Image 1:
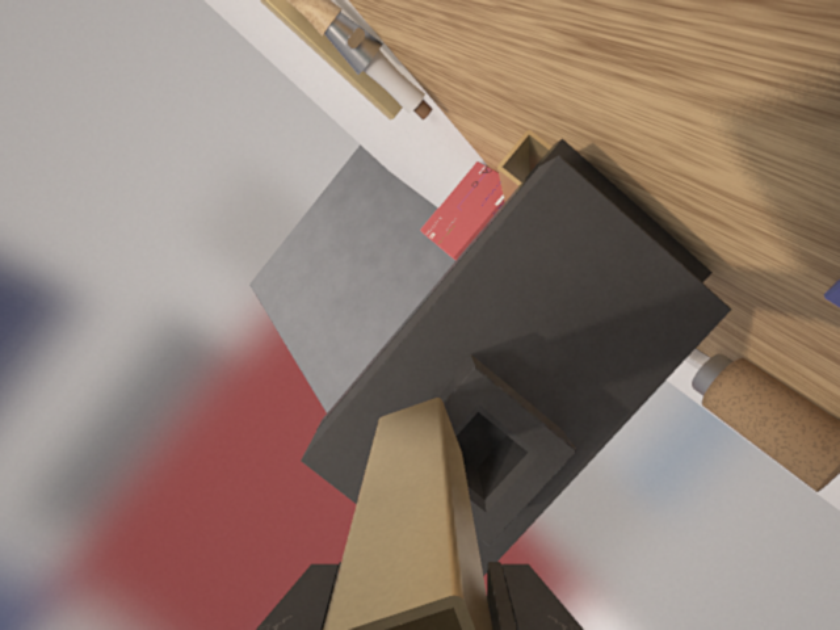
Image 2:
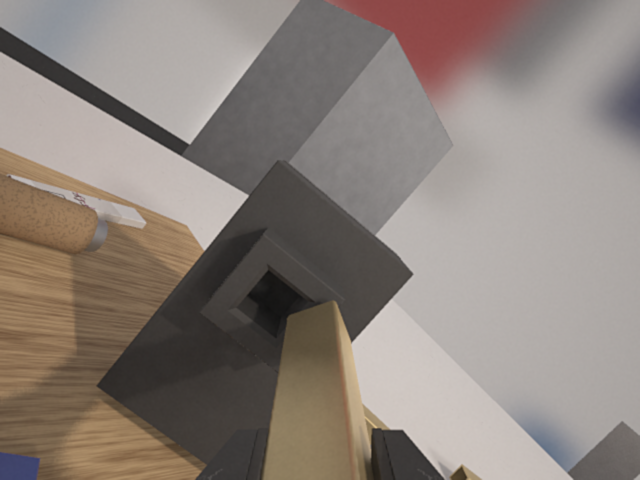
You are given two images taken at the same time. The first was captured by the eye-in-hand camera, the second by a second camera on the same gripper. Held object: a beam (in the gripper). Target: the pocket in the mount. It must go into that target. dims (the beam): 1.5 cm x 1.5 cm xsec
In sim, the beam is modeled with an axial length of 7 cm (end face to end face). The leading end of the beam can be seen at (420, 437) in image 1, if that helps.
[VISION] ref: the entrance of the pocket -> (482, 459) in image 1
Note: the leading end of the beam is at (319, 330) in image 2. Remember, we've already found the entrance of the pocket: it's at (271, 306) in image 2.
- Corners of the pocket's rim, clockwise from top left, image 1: (478, 413), (529, 455), (485, 503), (435, 463)
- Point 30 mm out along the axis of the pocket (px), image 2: (257, 350)
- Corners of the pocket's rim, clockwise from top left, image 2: (267, 270), (308, 303), (275, 340), (235, 309)
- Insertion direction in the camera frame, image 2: [0.00, -0.18, 0.98]
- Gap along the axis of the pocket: 3.1 mm
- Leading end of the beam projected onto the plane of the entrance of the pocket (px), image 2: (319, 326)
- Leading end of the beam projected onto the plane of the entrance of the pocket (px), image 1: (420, 432)
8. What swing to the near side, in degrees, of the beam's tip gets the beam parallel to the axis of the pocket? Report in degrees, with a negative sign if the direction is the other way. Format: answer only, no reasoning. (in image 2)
-1
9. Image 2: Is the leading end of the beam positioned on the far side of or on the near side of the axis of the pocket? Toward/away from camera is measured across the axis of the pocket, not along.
Far side
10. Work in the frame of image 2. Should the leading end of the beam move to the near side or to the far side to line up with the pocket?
Near side
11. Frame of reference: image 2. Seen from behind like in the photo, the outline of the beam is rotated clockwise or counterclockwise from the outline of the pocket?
clockwise
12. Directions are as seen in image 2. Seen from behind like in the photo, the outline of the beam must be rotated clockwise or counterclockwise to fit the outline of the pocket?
counterclockwise
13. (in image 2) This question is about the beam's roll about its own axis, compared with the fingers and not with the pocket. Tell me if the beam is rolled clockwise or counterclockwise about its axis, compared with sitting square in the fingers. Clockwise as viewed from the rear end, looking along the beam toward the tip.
Counterclockwise
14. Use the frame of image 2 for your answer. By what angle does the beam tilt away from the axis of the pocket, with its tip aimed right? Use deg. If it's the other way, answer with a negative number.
-1
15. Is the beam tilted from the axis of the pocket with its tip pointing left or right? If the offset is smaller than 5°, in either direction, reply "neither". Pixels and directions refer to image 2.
neither
